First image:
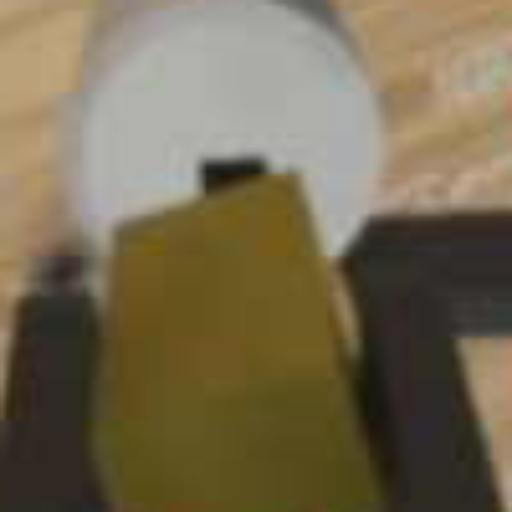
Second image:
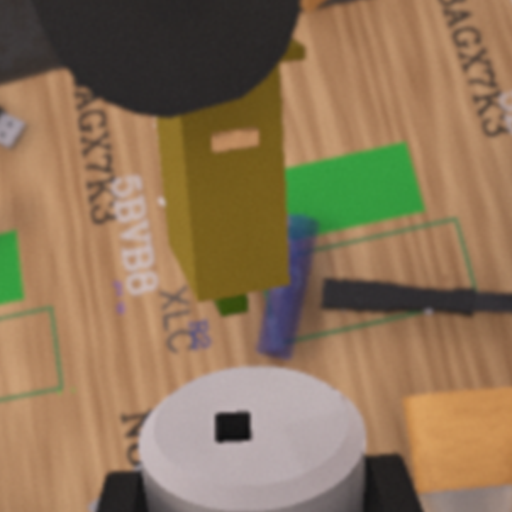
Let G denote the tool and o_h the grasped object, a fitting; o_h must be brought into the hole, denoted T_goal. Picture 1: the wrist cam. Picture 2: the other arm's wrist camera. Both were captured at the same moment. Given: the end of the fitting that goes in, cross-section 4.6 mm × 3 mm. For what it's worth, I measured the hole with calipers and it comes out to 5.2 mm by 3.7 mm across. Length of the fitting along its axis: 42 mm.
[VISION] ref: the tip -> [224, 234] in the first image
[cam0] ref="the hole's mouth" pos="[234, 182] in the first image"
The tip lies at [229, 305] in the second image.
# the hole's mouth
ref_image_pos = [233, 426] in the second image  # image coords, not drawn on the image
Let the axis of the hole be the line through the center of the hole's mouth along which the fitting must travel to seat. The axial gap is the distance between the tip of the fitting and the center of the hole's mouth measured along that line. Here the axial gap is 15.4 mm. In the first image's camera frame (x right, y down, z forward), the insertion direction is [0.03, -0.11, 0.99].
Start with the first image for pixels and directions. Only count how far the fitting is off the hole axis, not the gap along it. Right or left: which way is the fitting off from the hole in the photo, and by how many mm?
Left, 1.1 mm

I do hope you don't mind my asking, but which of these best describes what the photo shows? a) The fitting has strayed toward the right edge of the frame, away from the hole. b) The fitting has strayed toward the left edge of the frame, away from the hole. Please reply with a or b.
b

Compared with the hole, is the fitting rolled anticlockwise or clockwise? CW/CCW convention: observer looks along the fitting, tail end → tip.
anticlockwise

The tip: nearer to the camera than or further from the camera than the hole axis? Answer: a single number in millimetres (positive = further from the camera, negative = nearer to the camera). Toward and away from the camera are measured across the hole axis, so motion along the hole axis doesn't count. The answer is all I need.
-0.6

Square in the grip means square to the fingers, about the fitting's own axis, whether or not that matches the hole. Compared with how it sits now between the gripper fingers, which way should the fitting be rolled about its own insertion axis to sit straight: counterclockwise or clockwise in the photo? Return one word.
clockwise

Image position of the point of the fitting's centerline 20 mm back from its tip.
[230, 329]

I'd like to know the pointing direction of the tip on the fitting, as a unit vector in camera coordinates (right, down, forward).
[0.03, -0.11, 0.99]

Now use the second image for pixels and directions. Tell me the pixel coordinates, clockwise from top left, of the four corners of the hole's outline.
[216, 413], [248, 411], [250, 439], [217, 442]

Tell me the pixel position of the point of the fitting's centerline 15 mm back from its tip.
[219, 173]

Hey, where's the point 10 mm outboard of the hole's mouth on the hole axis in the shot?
[227, 353]

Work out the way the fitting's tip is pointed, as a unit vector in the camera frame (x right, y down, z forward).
[0.08, 0.89, 0.44]

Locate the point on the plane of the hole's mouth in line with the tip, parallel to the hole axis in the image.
[237, 420]

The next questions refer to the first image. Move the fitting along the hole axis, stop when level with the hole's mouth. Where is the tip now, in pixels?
[220, 176]
